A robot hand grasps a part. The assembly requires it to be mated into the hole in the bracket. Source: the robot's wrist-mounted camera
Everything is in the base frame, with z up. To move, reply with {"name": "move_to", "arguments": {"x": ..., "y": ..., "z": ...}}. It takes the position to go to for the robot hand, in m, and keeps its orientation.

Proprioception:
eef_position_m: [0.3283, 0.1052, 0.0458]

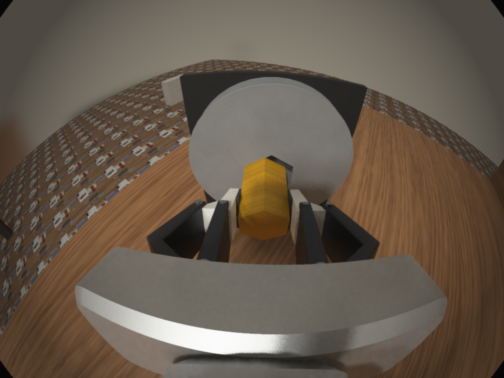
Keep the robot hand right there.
{"name": "move_to", "arguments": {"x": 0.3283, "y": 0.1052, "z": 0.0458}}
